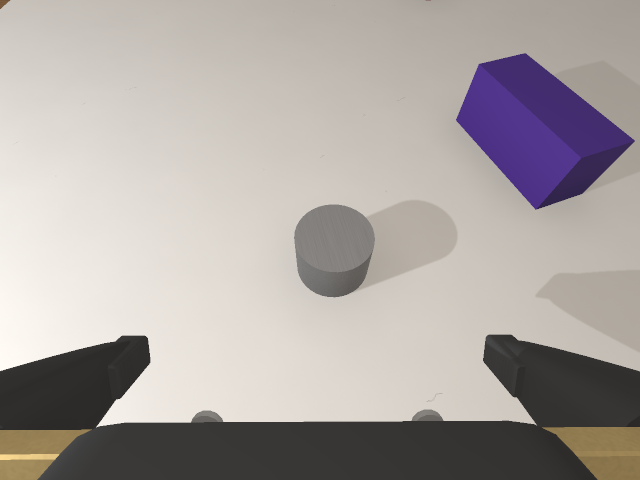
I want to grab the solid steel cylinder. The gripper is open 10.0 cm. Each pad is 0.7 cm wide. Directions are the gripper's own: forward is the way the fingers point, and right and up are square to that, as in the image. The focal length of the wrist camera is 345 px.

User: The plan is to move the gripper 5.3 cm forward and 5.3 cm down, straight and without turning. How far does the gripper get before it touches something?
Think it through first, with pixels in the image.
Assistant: Path of the gripper's tip: (317, 348) to (317, 390)
Height above the table: 10.0 cm to 2.4 cm
Nothing is in the way.
Answer: All the way

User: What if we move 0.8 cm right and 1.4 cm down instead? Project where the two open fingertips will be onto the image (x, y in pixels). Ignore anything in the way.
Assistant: (179, 390) and (503, 389)

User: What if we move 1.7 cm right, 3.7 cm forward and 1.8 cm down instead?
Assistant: (236, 342) and (476, 341)

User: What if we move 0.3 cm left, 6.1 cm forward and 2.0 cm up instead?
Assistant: (202, 239) and (419, 239)

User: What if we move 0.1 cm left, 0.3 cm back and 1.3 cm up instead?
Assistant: (135, 314) and (489, 313)
